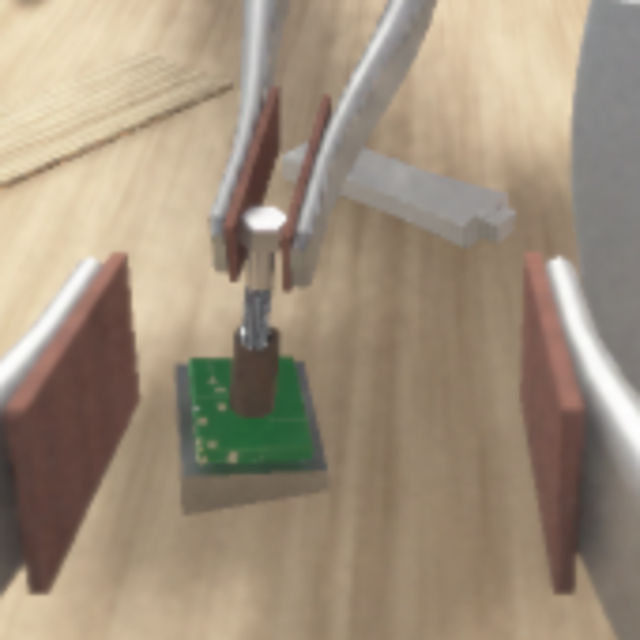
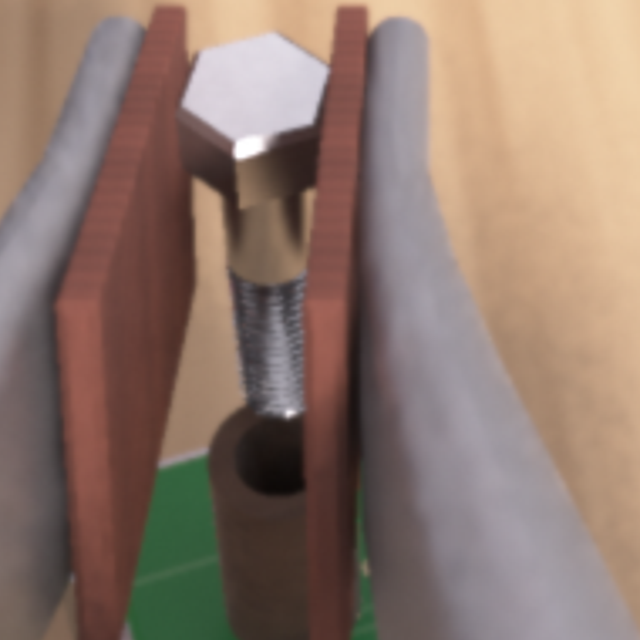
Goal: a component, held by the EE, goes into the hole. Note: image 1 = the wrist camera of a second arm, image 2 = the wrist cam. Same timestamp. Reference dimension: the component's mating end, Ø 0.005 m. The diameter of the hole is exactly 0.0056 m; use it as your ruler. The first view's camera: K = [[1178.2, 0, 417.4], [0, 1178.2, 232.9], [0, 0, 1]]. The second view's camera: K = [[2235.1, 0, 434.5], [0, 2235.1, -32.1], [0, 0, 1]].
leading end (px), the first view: (253, 341)
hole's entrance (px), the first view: (257, 335)
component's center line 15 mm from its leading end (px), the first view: (259, 271)
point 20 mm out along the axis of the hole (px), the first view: (265, 242)
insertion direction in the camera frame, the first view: [-0.14, 0.86, 0.49]
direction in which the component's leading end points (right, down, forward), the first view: [-0.14, 0.86, 0.49]
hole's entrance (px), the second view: (281, 456)
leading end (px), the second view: (280, 385)
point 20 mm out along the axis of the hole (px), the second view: (262, 237)
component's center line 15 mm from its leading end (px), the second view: (267, 222)
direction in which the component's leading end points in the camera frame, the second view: [0.00, 0.72, 0.69]
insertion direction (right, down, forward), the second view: [0.00, 0.72, 0.69]
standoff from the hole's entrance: 1.4 mm
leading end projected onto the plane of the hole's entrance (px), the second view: (282, 399)
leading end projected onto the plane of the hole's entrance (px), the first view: (253, 348)
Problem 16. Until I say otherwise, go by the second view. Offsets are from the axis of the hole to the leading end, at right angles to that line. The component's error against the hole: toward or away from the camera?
Away
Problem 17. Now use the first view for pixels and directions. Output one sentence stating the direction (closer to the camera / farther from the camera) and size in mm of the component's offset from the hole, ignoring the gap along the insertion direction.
The component is 4.0 mm closer to the camera.
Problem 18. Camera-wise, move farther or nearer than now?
Farther
